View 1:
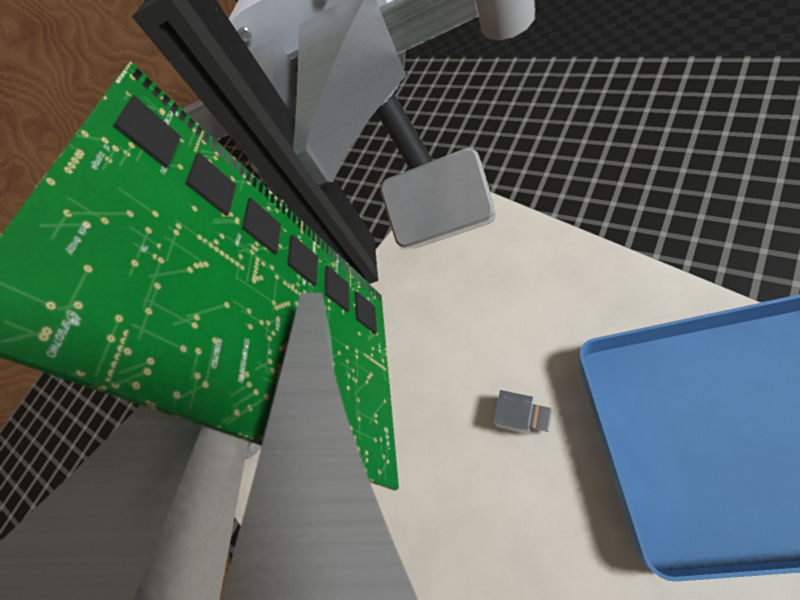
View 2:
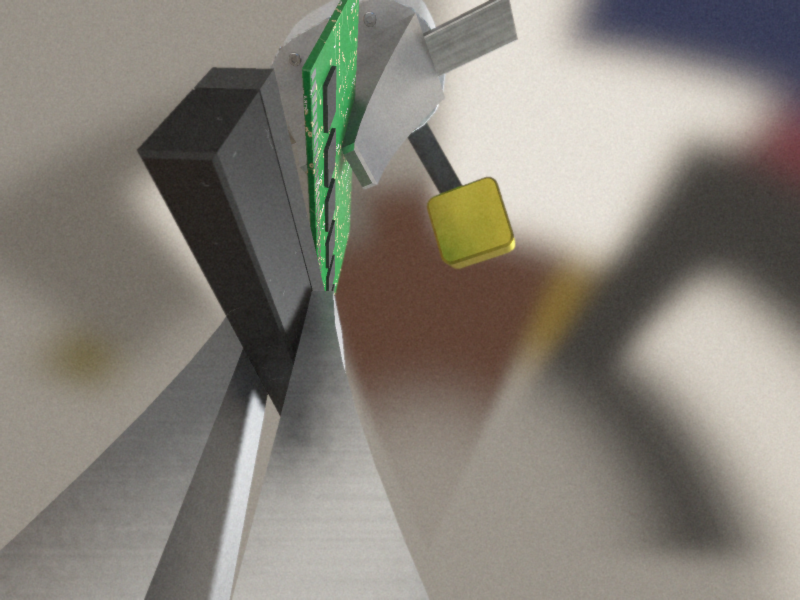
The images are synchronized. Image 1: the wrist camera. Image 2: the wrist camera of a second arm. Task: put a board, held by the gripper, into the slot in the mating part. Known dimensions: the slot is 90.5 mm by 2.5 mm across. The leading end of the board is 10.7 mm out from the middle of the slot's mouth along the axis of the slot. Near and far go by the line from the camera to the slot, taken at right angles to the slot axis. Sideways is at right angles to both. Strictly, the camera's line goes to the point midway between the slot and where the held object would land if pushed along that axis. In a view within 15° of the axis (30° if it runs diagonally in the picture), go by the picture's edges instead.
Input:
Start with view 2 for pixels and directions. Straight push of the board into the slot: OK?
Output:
Not yet. Turn the board 8.0° clockwise, as seen from its back end. Then guide it straight in.

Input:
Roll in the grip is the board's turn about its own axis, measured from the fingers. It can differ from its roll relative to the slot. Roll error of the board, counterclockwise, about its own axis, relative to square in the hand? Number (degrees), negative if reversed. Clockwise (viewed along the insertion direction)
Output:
+31.5

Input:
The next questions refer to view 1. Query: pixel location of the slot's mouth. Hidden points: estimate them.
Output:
(291, 187)

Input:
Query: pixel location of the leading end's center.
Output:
(289, 211)

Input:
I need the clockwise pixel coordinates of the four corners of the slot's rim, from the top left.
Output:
(163, 32), (172, 26), (364, 276), (358, 278)

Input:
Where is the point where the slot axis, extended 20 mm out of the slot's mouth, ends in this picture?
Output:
(286, 234)

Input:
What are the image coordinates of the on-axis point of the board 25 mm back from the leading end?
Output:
(281, 279)

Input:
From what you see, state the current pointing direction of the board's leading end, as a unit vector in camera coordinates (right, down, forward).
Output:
[-0.11, -0.78, 0.62]

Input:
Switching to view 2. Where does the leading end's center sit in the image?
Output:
(314, 257)

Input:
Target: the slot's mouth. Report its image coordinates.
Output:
(305, 289)

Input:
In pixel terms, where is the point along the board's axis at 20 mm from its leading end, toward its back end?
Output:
(328, 209)

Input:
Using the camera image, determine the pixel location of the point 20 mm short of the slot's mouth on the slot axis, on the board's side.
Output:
(321, 234)

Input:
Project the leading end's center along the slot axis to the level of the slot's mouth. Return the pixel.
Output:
(305, 289)

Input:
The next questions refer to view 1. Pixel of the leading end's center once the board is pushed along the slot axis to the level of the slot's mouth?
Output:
(291, 188)
